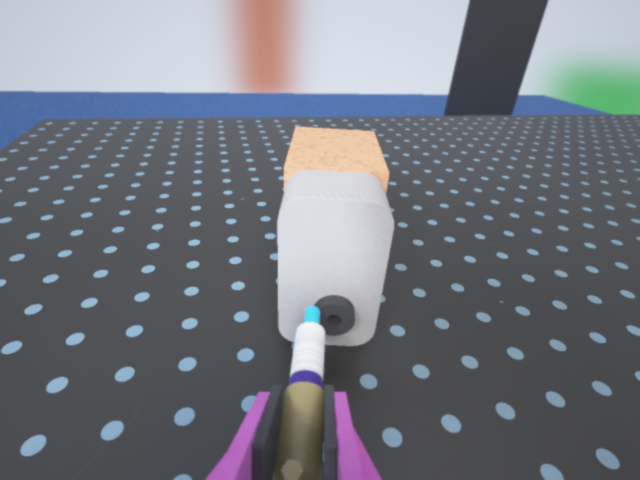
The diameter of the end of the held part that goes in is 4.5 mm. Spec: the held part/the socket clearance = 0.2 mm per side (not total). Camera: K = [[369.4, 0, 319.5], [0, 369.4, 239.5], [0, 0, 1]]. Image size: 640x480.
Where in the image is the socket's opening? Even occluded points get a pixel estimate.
(333, 320)
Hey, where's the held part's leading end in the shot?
(312, 311)
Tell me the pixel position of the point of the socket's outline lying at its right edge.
(341, 320)
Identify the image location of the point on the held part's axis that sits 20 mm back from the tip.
(307, 365)
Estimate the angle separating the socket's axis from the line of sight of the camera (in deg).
44.2 degrees
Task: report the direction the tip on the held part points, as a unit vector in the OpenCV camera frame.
[0.05, -0.53, 0.85]
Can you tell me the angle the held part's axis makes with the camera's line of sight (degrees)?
43.0 degrees
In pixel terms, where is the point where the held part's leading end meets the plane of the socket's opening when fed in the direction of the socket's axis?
(312, 309)
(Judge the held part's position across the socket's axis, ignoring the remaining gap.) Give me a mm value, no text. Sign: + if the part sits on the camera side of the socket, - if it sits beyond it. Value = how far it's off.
4
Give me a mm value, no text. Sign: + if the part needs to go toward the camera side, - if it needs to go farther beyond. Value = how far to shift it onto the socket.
-4
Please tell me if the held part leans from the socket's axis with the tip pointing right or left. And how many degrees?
right, 1.4 degrees
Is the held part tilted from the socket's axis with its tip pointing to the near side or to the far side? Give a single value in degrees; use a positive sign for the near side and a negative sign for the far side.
0.0
